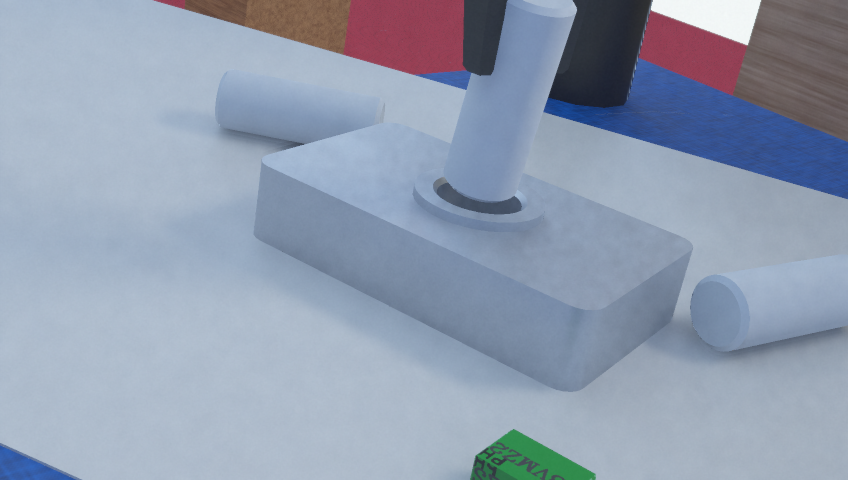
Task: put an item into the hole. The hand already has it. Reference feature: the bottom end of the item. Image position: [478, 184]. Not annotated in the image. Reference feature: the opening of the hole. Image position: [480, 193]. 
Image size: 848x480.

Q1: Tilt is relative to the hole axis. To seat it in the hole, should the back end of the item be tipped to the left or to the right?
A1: left

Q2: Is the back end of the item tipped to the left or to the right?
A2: right

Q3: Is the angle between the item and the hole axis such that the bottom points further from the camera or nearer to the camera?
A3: further

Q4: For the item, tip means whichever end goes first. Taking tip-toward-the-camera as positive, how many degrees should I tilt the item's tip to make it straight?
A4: 8 degrees

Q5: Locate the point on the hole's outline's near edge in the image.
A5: [477, 209]

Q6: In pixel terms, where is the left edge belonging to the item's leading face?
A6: [447, 175]

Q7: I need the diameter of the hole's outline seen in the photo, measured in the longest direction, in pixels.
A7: 86 px

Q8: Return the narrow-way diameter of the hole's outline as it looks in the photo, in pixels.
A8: 32 px

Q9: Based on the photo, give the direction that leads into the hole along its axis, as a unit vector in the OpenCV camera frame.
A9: [-0.17, 0.89, 0.41]

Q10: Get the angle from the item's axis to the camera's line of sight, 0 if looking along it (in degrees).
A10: 61°

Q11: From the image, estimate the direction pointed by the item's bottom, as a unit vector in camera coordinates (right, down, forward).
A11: [-0.23, 0.81, 0.54]

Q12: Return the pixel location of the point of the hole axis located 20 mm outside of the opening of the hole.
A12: [491, 140]

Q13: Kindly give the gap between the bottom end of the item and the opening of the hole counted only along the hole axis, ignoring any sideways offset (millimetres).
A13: 3.4 mm

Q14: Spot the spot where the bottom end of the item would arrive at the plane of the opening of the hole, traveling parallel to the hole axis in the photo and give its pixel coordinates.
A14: [477, 193]

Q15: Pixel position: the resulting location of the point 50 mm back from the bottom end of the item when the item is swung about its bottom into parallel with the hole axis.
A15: [506, 46]

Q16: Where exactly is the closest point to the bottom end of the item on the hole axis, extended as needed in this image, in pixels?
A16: [482, 184]
